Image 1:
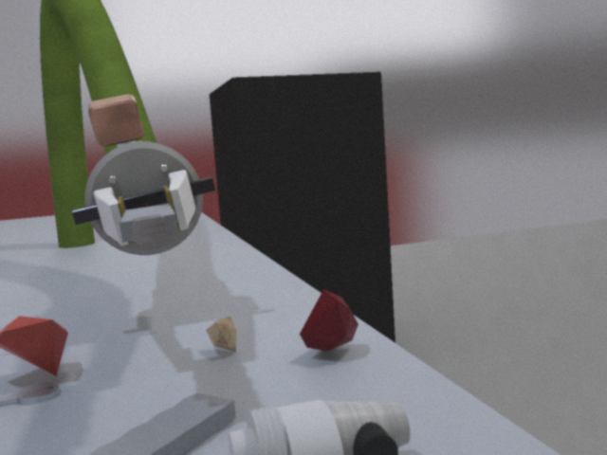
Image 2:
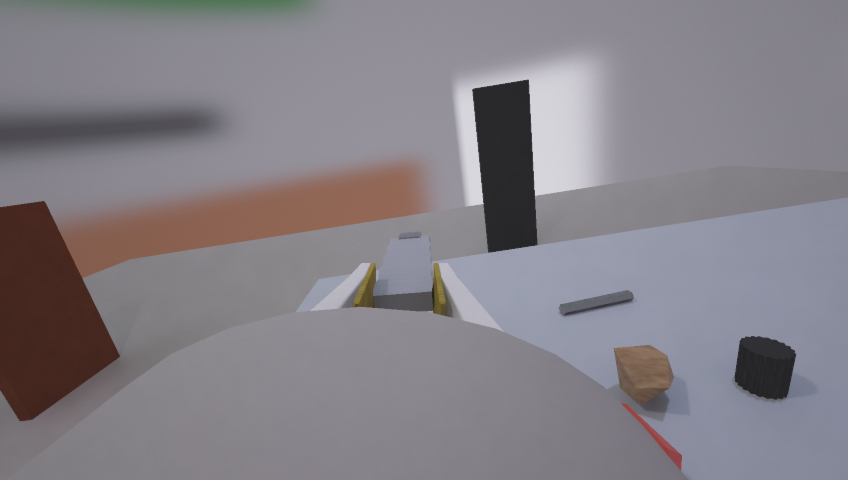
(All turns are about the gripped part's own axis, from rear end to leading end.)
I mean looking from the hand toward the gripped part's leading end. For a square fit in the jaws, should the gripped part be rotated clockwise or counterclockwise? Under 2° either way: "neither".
Clockwise

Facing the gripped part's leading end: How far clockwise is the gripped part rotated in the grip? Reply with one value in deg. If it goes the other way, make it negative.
5

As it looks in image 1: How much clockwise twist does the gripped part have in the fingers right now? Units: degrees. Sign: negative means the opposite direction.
5

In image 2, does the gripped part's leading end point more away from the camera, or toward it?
Away

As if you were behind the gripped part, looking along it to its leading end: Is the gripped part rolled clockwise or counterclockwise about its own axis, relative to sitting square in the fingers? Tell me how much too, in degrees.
Counterclockwise, 5°
